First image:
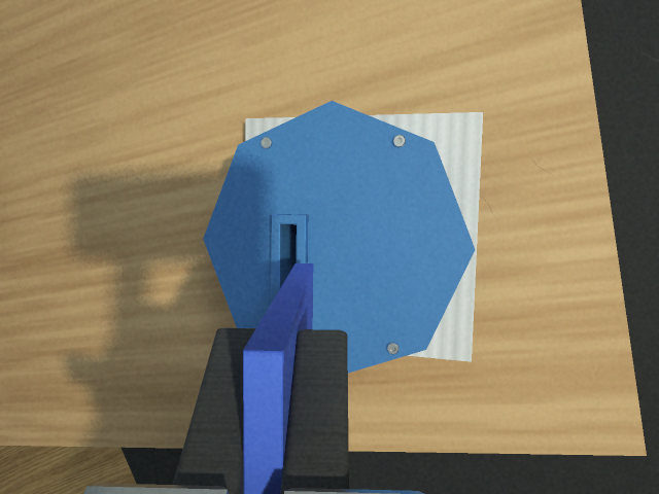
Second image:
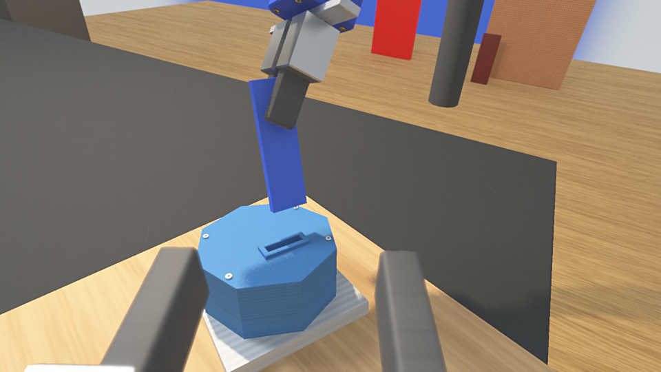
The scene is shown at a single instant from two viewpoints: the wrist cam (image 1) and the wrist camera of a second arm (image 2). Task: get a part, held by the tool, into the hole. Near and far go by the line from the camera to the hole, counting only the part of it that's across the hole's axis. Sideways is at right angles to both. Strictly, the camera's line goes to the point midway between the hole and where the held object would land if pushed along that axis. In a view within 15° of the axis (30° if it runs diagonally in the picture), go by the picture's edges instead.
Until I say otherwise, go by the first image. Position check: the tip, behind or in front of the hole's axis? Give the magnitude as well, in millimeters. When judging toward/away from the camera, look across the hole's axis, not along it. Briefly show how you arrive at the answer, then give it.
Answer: The first image: tip at (304, 302), hole at (287, 260)
The second image: tip at (289, 207), hole at (284, 242)
Let g be the gap along the axis, d the offset away from the first image's camera, and s the offset downward in the first image
s ≈ 16.9 mm
In the first image it looks -0.6 mm out along the axis: 0.36 g + 0.93 d - 0.12 s = -0.6
In the second image it looks 26.3 mm out along the axis: 0.8 g - 0.37 d + 0.48 s = 26.3
Solving: g = 19.9 mm, d = -6.2 mm
=> 6.2 mm in front
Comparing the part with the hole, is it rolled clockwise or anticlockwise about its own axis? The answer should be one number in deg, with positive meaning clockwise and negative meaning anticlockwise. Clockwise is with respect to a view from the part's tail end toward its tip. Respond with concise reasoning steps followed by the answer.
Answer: Across its tip, its midline runs from (295, 302) to (312, 303)
Matched to the hole, that would run from (295, 302) to (312, 303)
So it's rolled about 0°
=> 0
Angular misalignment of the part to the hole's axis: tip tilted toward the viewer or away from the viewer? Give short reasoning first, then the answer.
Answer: Tip at (304, 302)
50 mm back along its center line: (290, 347)
If it were straight, that would be at (243, 342)
The difference has a component of 37.2 px toward the viewer
At about 3.61 px/mm, that's 37.2 / 3.61 = 10.3 mm
Its tail end leans asin(10.3 / 50) = 12° that way, so its tip points away from the viewer
=> Away
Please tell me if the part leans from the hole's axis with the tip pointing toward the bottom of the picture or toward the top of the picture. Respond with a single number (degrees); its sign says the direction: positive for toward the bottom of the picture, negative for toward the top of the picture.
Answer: -7
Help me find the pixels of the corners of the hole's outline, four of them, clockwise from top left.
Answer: (279, 224), (295, 224), (295, 296), (279, 295)
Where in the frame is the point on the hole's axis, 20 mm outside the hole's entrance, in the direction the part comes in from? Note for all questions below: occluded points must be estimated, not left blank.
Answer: (268, 266)
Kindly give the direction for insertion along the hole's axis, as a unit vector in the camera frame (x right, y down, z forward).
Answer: [0.25, -0.09, 0.96]
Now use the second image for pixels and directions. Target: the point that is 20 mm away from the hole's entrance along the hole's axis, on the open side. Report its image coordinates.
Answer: (282, 220)
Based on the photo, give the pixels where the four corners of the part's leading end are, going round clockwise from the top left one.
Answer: (270, 211), (303, 201), (307, 203), (273, 213)
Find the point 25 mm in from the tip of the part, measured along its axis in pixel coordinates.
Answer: (284, 175)
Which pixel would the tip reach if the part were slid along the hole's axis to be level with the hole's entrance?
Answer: (290, 228)
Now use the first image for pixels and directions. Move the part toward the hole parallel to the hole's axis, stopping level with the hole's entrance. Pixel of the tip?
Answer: (319, 292)
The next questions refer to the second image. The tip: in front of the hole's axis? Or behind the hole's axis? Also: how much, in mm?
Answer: 17.2 mm behind
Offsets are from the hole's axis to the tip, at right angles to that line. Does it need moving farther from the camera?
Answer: No.
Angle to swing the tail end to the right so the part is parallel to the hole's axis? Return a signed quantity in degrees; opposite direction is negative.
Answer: 5
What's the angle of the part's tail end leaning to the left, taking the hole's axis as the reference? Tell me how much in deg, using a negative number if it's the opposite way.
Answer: 5
